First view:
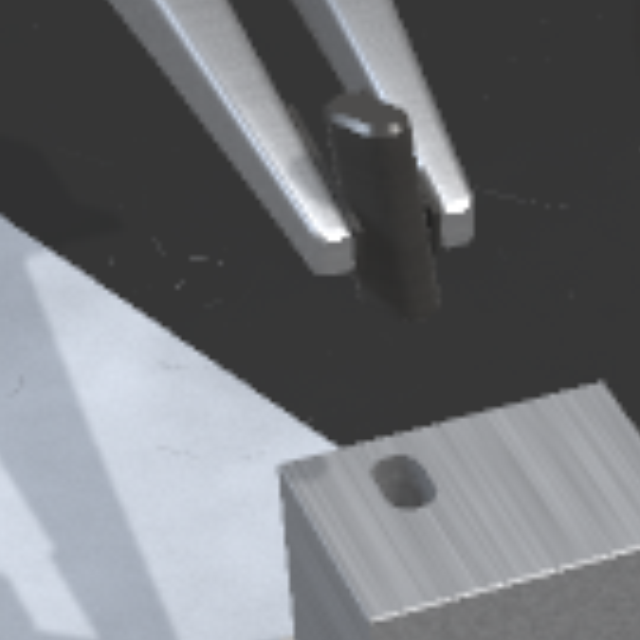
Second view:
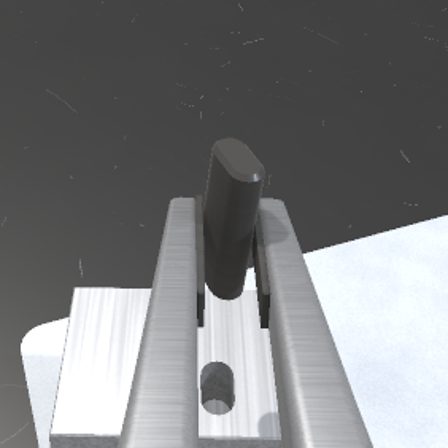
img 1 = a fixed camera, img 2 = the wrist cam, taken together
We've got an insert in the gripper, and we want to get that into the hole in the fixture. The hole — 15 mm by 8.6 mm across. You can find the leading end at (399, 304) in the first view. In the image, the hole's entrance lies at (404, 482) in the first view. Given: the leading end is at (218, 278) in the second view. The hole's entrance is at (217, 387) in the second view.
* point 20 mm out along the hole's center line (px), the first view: (397, 383)
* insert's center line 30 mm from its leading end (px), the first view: (372, 145)
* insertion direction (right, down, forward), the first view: [-0.02, 0.76, 0.65]
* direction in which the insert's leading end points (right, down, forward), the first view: [0.05, 0.73, 0.68]
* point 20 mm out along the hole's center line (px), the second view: (220, 332)
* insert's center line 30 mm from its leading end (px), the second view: (235, 179)
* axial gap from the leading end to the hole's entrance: 36.2 mm
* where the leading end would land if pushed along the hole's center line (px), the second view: (213, 382)
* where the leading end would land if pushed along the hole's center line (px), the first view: (412, 485)
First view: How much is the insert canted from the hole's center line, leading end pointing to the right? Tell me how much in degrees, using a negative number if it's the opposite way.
5
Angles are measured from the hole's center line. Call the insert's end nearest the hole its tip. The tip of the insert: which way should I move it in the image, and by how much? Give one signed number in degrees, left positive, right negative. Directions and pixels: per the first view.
5°
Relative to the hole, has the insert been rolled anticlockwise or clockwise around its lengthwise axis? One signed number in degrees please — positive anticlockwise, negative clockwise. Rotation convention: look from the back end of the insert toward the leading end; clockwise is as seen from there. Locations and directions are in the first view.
27
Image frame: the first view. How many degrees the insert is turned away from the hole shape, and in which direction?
27° counterclockwise
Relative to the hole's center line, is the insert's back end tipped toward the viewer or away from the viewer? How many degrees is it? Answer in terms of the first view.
toward, 1°
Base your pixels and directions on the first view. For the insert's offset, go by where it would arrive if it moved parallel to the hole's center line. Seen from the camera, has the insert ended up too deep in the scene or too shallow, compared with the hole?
Too shallow
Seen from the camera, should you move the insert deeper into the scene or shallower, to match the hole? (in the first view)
Deeper
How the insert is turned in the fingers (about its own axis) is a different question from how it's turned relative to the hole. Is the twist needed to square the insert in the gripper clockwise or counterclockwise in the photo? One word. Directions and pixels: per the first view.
clockwise
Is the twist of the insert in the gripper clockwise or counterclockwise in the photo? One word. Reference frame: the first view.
counterclockwise
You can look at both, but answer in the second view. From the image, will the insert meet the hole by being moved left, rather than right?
No
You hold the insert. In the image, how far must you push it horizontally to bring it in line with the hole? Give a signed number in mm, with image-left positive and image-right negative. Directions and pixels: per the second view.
-1.0 mm
